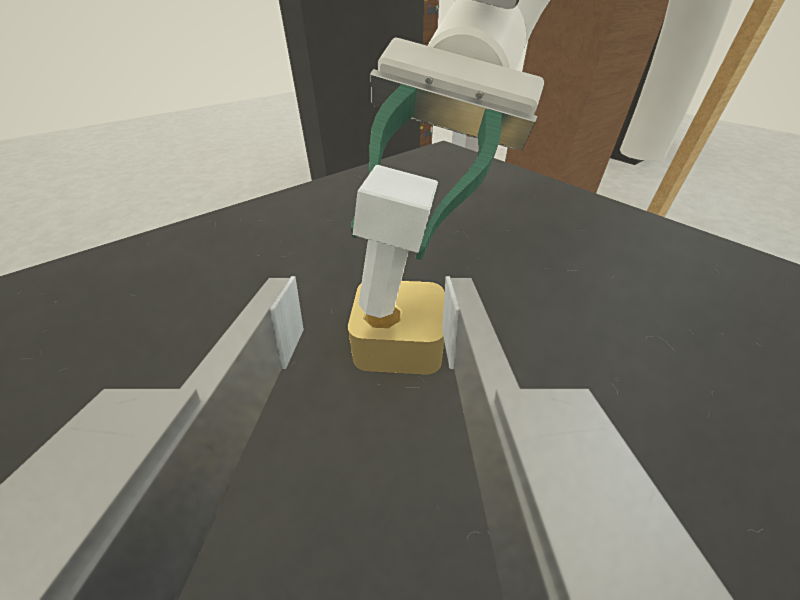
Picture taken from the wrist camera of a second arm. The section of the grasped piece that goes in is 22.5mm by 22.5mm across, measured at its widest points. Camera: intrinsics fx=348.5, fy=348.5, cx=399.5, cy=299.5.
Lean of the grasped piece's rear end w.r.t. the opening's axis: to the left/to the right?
Right
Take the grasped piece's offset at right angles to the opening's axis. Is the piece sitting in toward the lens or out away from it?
in
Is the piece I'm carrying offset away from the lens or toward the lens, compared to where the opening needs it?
It's offset toward the lens.
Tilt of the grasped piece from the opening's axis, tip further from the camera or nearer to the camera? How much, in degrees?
Further, 1°
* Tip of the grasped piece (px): (377, 304)
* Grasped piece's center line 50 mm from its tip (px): (390, 238)
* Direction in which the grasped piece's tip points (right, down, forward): [-0.19, 0.73, 0.66]
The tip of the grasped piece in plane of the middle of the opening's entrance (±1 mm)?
No
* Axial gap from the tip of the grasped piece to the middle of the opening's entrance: 14.8 mm
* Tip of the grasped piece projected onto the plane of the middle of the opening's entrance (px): (378, 320)
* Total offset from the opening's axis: 6.5 mm
